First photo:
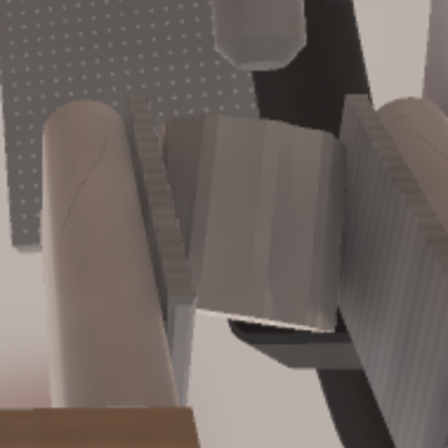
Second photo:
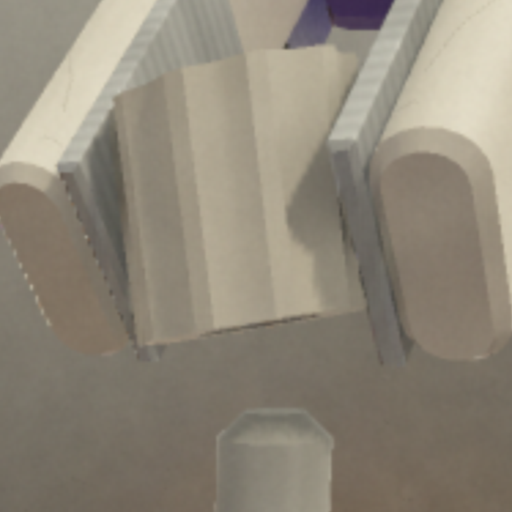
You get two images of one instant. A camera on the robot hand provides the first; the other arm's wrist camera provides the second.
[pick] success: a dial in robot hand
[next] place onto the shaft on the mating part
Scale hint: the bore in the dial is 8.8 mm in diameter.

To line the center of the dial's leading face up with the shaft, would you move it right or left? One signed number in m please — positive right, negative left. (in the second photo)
0.001
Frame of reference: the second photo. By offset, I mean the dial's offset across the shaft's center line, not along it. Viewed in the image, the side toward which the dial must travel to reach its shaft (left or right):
Right
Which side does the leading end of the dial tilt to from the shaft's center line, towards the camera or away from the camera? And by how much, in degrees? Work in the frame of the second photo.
Towards, 5°
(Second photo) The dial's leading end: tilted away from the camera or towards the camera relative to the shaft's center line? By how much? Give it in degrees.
Towards, 5°
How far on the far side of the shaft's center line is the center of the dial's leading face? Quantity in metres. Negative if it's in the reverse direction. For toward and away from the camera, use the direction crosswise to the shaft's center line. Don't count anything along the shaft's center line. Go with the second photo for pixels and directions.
-0.001
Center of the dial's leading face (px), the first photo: (253, 135)
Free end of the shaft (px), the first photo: (261, 66)
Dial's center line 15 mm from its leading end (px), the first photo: (236, 297)
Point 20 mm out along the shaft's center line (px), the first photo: (275, 285)
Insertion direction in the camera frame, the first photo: [-0.01, -0.97, 0.23]
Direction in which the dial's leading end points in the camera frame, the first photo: [0.16, -0.96, 0.24]
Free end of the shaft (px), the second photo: (274, 411)
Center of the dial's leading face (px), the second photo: (257, 325)
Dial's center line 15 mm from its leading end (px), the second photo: (231, 110)
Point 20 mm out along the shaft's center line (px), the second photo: (284, 124)
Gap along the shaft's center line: 0.006 m
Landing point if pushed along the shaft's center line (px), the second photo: (254, 413)
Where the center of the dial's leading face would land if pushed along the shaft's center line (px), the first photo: (249, 70)
